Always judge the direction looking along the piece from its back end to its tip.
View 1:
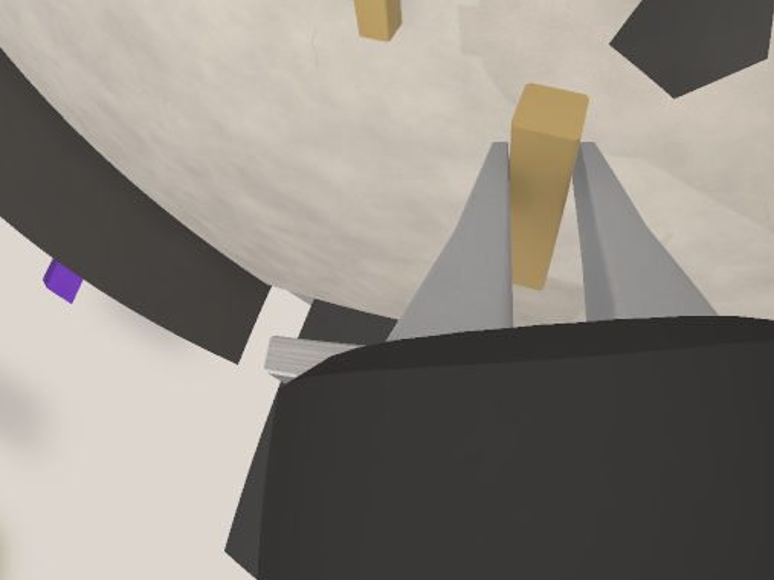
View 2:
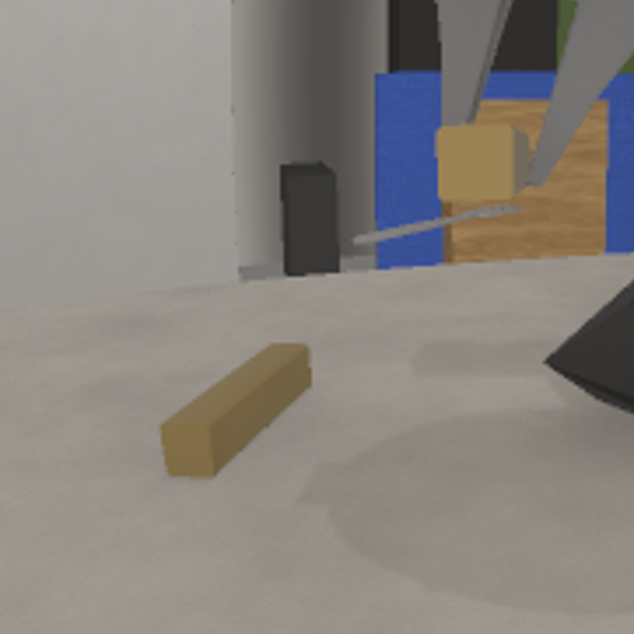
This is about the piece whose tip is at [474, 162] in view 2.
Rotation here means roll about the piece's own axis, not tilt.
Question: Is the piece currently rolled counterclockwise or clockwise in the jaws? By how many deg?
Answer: clockwise, 16.5°
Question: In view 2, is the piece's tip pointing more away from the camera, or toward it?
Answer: toward
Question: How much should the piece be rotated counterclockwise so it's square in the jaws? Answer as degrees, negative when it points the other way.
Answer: +16.5
